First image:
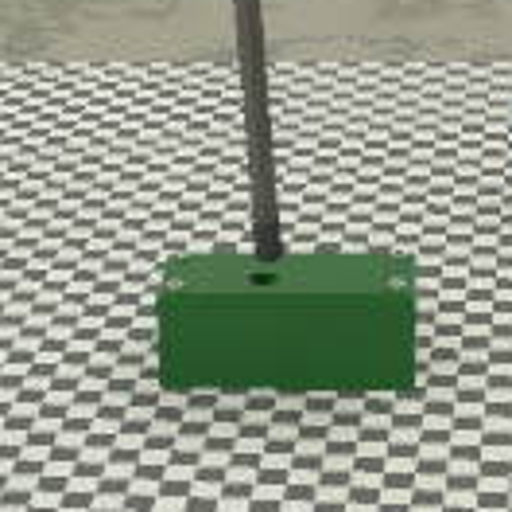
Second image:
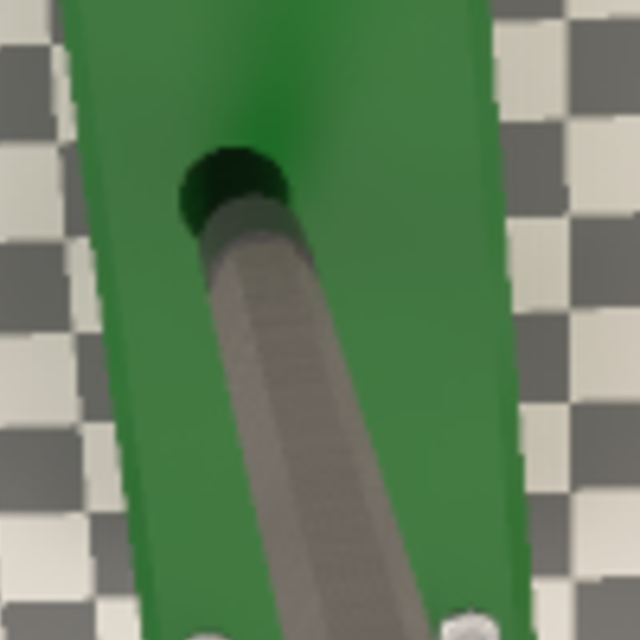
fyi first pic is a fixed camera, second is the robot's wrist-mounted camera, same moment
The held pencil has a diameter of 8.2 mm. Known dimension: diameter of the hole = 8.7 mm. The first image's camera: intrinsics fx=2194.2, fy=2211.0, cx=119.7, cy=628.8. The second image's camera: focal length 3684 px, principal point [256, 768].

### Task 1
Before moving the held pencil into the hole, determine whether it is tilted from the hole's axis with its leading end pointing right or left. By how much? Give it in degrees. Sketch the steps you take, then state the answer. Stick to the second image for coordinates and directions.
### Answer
Leading end at [252, 245]
50 mm back along its center line: [312, 467]
If it were straight, that would be at [247, 525]
The difference has a component of 63.2 px right
At about 15.77 px/mm, that's 63.2 / 15.77 = 4.0 mm
Its rear end leans asin(4.0 / 50) = 5° that way, so its leading end points left
Answer: 5 deg left

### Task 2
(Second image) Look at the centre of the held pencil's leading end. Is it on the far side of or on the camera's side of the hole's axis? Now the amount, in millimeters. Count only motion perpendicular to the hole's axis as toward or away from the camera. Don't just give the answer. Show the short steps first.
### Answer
The second image: leading end at [252, 245], hole at [234, 200]
The first image: leading end at [269, 258], hole at [264, 278]
Let g be the gap along the axis, d the offset away from the second image's camera, and s the offset to the right in the second image
s ≈ 1.4 mm
In the second image it looks 3.3 mm out along the axis: 0.34 g + 0.94 d - 0.01 s = 3.3
In the first image it looks 5.8 mm out along the axis: 0.91 g - 0.08 d + 0.4 s = 5.8
Solving: g = 5.9 mm, d = 1.4 mm
Answer: 1.4 mm to the far side

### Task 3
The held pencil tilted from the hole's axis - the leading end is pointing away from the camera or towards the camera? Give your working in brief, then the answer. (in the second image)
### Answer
If it were straight, the held pencil would be seen about 21° from end-on
It's seen about 17° from end-on
Its rear end leans 21 - 17 = 4° towards the camera, so its leading end points away from the camera
Answer: away
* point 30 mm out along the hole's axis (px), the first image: [261, 180]
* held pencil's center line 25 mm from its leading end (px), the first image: [262, 173]
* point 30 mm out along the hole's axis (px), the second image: [230, 349]
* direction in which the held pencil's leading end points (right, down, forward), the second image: [-0.08, -0.41, 0.91]
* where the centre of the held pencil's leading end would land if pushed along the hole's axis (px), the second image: [252, 218]
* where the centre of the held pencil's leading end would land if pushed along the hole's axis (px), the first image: [269, 277]

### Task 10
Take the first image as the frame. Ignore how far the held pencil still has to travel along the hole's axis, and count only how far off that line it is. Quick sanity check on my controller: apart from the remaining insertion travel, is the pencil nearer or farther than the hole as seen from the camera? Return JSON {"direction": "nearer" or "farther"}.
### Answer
{"direction": "farther"}

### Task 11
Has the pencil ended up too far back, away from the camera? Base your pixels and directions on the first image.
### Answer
Yes
